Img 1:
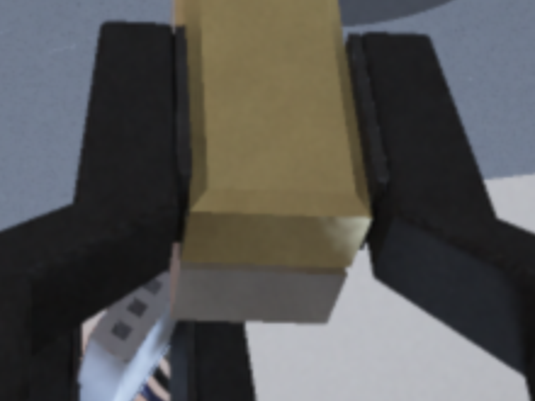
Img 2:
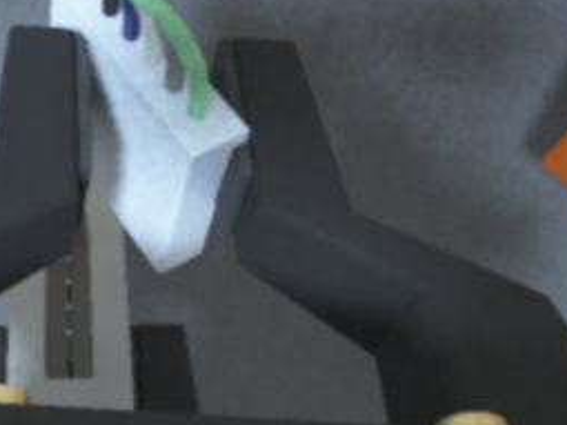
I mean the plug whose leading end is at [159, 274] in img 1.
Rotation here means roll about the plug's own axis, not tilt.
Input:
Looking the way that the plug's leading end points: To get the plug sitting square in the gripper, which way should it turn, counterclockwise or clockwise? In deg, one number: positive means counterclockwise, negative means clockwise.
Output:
-31

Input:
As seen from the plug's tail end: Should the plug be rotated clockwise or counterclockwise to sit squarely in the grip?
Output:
Clockwise
